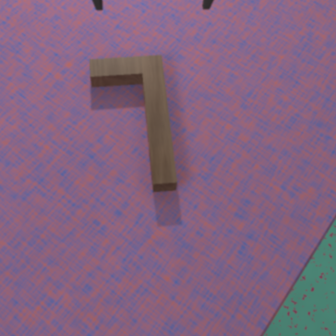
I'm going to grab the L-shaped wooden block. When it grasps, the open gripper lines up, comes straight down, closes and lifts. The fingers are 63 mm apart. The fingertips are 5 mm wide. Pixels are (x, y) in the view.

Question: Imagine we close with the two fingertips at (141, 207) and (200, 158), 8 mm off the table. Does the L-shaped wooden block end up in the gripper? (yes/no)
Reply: no
